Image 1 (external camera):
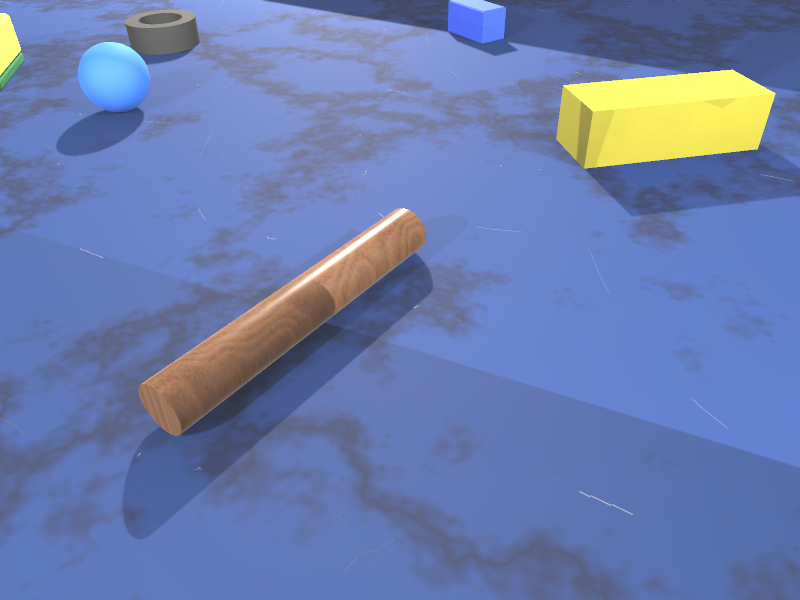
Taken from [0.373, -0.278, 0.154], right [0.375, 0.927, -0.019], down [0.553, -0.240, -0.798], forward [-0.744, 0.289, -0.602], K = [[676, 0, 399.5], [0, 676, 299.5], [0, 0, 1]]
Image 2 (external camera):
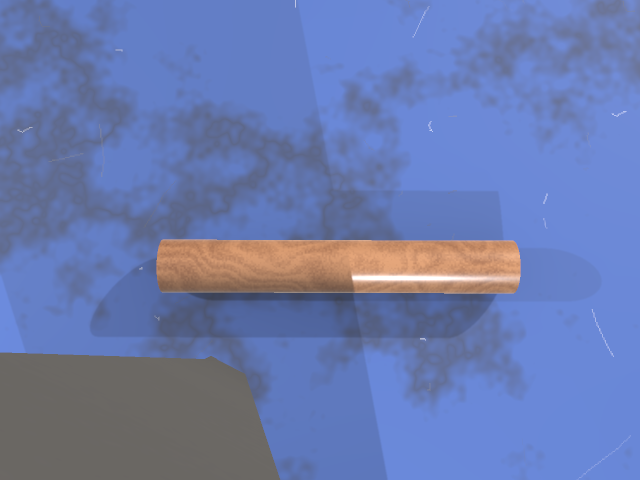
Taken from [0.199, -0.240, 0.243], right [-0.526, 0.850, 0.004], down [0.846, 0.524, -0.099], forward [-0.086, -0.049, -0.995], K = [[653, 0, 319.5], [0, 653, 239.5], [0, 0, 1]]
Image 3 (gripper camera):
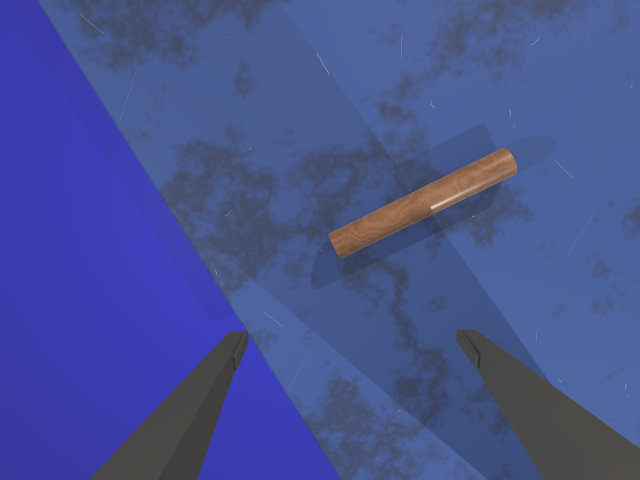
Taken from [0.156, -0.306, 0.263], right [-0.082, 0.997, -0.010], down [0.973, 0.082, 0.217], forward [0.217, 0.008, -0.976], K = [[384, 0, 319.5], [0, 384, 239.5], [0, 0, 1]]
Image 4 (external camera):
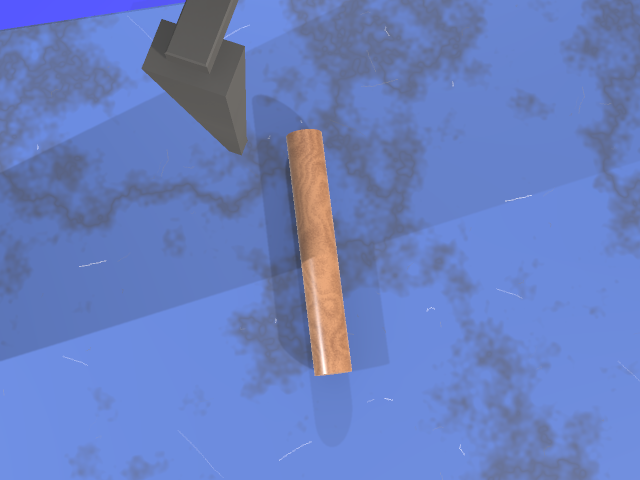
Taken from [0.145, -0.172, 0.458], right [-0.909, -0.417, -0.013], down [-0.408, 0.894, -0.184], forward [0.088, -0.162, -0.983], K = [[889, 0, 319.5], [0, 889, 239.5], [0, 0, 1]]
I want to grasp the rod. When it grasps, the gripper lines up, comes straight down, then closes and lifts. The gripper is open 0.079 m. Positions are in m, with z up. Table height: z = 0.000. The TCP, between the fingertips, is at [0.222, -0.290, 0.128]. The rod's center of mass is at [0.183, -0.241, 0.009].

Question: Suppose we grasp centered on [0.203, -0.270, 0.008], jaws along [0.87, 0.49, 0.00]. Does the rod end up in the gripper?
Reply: Yes
